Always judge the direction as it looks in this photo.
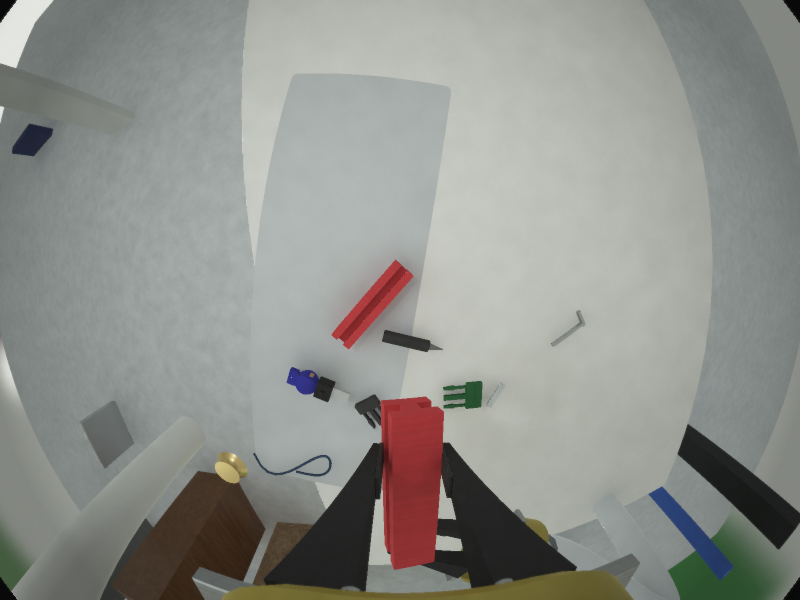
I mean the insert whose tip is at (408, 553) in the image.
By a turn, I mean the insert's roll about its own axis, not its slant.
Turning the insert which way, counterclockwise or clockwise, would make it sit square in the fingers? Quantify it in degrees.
15° clockwise
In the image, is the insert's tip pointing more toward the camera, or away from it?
away
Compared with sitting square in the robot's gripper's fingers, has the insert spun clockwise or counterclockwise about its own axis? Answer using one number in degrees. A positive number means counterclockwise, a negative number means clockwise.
+15
